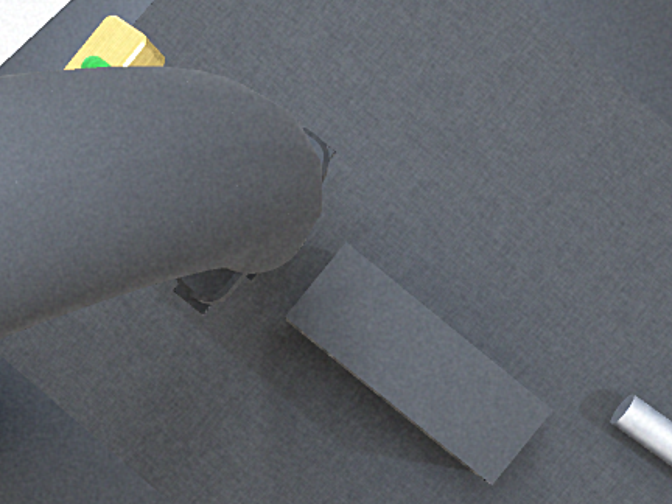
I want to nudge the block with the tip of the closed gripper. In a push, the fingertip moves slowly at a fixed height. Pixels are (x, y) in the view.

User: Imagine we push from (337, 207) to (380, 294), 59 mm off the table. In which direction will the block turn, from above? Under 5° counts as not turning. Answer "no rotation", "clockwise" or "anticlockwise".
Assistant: anticlockwise
